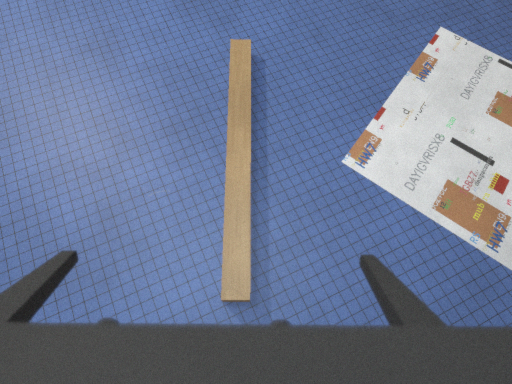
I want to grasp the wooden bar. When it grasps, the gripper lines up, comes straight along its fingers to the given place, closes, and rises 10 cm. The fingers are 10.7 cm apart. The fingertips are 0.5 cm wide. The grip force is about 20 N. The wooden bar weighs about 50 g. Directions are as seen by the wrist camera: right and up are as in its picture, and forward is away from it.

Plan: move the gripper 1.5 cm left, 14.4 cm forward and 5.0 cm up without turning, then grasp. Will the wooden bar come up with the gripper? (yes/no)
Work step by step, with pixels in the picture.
Open fingertips: (156, 160) and (285, 162)
Their height above the table: 1.1 cm
Way in: clear.
The fingers overlap it by 1.1 cm from their tips.
Width at the pads: 2.0 cm
Once gripped, the pads press on it about 5° from head-on.
Weight: about 50 g
Center of mass: (238, 152)
The pads can hold that.
Answer: yes
